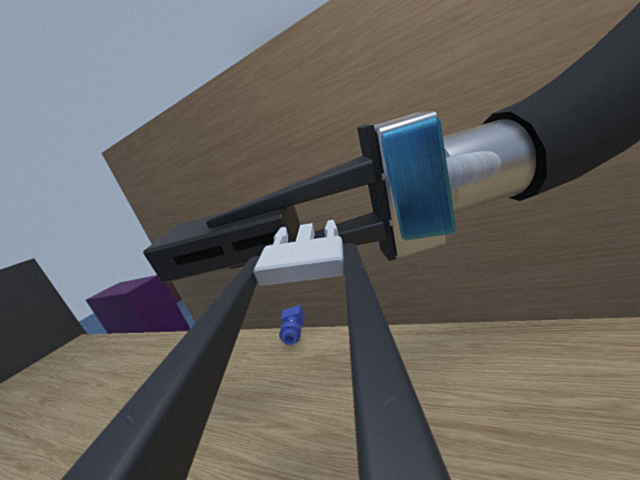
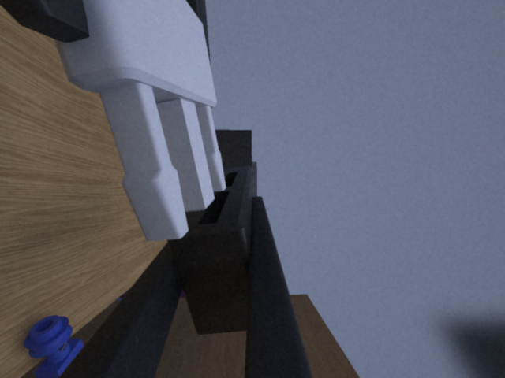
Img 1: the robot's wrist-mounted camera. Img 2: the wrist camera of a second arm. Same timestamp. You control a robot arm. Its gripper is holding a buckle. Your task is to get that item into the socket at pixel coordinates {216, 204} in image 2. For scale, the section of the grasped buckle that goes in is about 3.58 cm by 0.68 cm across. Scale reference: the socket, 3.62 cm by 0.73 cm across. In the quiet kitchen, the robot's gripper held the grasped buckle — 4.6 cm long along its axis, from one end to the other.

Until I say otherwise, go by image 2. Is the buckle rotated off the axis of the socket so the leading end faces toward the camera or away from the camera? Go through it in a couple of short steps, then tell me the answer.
Leading end at [197, 206]
30 mm back along its center line: [166, 73]
If it were straight, that would be at [163, 71]
The difference has a component of 1.9 px away from the camera
At about 1.48 px/mm, that's 1.9 / 1.48 = 1.3 mm
Its back end leans asin(1.3 / 30) = 2° that way, so its leading end points toward the camera
=> toward

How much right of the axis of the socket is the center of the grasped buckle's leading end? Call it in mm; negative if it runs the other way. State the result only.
-5.9

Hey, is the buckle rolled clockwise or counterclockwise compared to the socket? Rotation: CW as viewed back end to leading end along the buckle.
clockwise

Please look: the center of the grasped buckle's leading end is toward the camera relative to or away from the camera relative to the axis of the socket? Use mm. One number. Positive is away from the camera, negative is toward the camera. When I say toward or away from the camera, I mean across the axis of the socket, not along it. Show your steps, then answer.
Image 2: leading end at [197, 206], socket at [216, 204]
Image 1: leading end at [307, 229], socket at [258, 241]
Let g be the gap along the axis, d the offset away from image 2's camera, and s the offset to the right in image 2
s ≈ -5.9 mm
In image 2 it looks 0.6 mm out along the axis: 0.94 g + 0.34 d + 0.01 s = 0.6
In image 1 it looks -18.7 mm out along the axis: 0.48 g + 0.77 d - 0.42 s = -18.7
Solving: g = 13.7 mm, d = -36.1 mm
=> -36.1
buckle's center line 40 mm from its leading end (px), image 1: [300, 265]
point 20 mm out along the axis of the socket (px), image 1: [250, 255]
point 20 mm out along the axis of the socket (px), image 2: [207, 160]
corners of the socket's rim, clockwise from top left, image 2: [216, 192], [230, 190], [216, 222], [197, 225]
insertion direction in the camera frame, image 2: [0.15, 0.94, 0.30]
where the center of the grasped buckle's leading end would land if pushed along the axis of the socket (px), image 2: [209, 254]
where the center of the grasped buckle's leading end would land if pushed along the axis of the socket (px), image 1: [308, 220]
